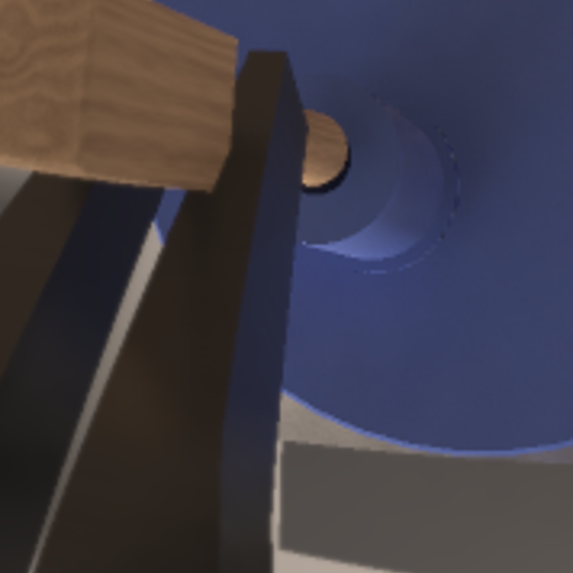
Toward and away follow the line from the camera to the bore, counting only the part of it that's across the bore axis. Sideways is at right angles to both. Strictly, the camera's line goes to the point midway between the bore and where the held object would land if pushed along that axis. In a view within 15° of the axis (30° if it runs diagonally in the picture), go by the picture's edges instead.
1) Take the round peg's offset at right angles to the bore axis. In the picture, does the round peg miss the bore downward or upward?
It misses upward in the picture.

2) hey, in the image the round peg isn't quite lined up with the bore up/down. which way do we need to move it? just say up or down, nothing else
down

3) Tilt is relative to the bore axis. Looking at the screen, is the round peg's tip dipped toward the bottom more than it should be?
No

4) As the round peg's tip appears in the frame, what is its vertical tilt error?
Tip tilted up
